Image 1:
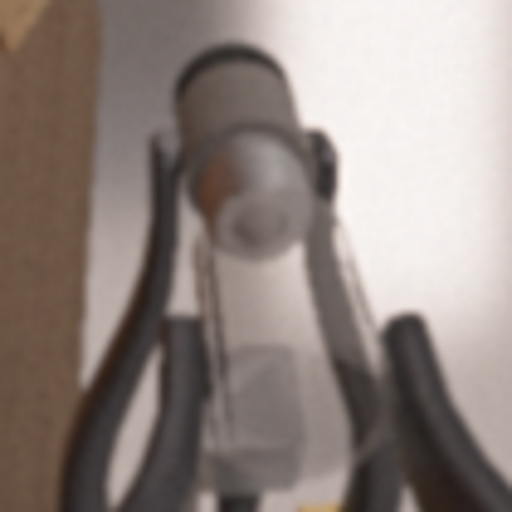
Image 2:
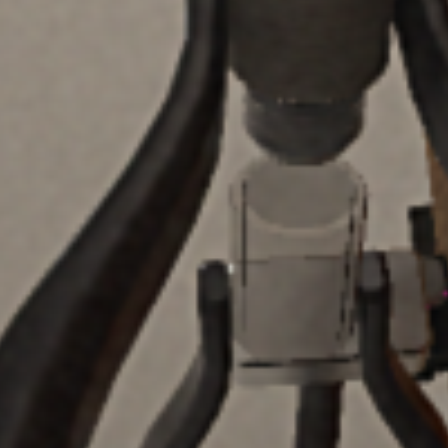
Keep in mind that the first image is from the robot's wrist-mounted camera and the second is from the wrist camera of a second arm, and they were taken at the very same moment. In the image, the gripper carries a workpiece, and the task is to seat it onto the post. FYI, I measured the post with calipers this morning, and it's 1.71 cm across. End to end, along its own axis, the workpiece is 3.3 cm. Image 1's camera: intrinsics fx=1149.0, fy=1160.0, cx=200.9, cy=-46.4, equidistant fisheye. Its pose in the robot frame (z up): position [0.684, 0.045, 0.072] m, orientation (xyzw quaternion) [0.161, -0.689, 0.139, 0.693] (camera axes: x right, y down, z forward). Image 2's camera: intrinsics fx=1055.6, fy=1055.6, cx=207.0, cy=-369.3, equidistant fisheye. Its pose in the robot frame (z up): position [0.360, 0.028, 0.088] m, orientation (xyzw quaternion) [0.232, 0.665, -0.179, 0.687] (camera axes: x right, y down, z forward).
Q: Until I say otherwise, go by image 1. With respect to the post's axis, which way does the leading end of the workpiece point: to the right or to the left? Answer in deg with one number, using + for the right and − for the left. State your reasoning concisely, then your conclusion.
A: Leading end at (271, 252)
30 mm back along its center line: (300, 399)
If it were straight, that would be at (303, 397)
The difference has a component of 3.3 px to the left
At about 8.87 px/mm, that's 3.3 / 8.87 = 0.4 mm
Its rear end leans asin(0.4 / 30) = 1° that way, so its leading end points to the right
Answer: 1

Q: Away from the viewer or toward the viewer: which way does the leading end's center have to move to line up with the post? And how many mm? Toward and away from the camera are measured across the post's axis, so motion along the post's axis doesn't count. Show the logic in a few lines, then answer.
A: Image 1: leading end at (271, 252), post at (260, 226)
Image 2: leading end at (299, 190), post at (302, 135)
Let g be the gap along the axis, d the offset away from image 1's camera, and s the offset to the right in image 1
s ≈ 0.7 mm
In image 1 it looks 3.8 mm out along the axis: 0.54 g + 0.84 d = 3.8
In image 2 it looks 8.8 mm out along the axis: 0.76 g + 0.64 d - 0.07 s = 8.8
Solving: g = 17.1 mm, d = -6.5 mm
Answer: 6.5 mm away
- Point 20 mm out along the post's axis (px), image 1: (277, 304)
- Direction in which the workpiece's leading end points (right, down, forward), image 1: [-0.06, -0.33, 0.94]
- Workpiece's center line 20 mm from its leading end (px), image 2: (295, 274)
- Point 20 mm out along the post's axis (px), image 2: (296, 232)
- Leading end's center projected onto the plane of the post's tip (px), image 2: (304, 107)
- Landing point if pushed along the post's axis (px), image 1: (257, 188)
